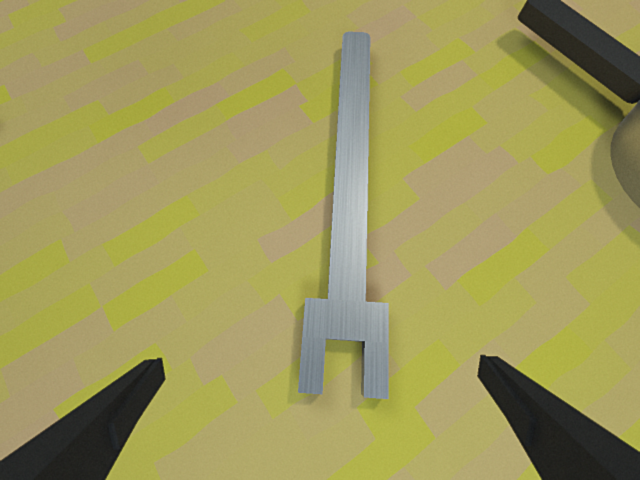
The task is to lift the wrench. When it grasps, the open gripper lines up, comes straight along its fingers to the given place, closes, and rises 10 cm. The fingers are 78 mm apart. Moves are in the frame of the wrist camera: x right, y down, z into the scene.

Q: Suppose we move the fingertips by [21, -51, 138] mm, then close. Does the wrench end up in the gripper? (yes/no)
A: yes
